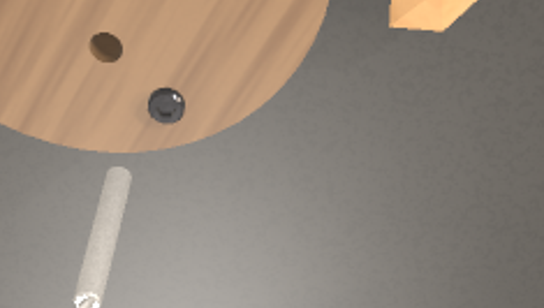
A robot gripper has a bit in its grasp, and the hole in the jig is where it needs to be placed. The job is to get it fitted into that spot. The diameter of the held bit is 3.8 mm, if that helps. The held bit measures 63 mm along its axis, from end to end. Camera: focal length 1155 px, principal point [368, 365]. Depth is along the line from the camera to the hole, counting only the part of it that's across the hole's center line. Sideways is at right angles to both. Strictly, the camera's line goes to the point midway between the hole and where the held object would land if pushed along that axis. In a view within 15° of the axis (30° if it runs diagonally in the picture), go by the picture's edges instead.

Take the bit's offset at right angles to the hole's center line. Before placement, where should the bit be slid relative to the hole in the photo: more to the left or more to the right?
It should be slid more to the left.
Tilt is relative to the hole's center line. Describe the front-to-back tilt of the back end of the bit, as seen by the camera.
Leaning away from the camera
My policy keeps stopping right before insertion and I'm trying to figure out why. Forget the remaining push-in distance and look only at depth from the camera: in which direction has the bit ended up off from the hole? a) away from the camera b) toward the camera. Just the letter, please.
a
